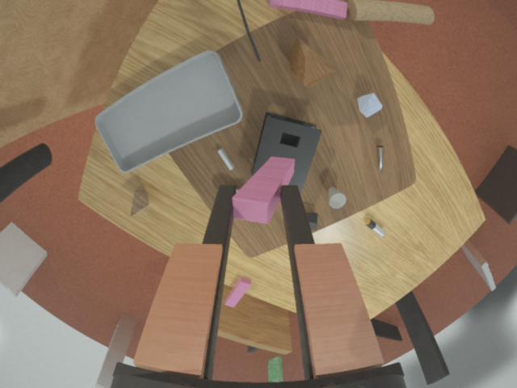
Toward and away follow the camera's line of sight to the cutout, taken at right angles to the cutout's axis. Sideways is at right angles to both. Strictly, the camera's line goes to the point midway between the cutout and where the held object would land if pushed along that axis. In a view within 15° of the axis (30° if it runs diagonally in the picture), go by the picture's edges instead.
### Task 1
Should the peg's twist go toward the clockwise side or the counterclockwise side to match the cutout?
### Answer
clockwise
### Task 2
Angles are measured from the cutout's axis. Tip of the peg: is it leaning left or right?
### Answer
Right.
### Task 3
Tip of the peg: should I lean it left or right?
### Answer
Left.
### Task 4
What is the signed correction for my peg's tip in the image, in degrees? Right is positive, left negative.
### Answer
-14°
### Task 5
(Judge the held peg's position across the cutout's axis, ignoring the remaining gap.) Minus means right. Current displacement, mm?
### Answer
16.2 mm
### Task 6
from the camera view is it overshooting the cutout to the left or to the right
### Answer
to the left
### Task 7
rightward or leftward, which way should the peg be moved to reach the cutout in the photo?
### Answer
rightward
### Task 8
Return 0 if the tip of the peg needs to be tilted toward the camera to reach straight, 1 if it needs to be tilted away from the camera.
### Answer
0
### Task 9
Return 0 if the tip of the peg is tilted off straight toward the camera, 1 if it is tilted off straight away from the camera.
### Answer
1
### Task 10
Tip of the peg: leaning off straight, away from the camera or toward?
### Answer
Away
